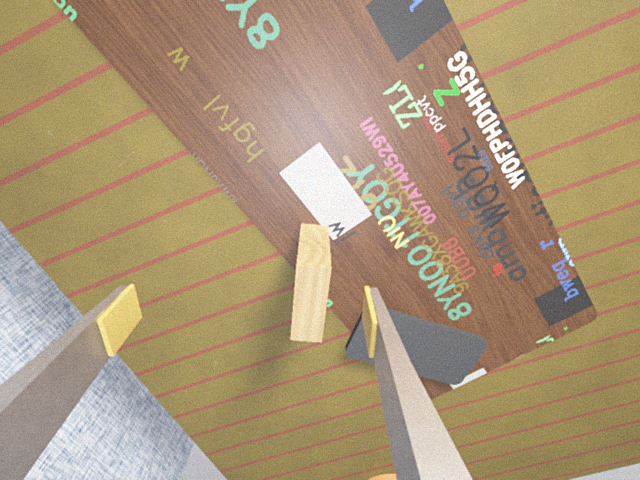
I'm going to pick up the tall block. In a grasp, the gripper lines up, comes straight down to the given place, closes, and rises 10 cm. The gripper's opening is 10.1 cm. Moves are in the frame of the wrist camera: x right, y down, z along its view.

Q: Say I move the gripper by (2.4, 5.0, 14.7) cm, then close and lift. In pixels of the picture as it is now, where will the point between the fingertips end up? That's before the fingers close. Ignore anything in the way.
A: (312, 328)

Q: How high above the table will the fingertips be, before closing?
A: 4.5 cm

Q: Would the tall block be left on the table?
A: Yes

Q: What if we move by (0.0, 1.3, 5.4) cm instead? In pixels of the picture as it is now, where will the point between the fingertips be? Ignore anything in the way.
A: (268, 307)

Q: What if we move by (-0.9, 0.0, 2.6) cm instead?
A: (244, 292)

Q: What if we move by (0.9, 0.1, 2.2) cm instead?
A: (277, 296)

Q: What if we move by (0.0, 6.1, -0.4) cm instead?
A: (249, 442)
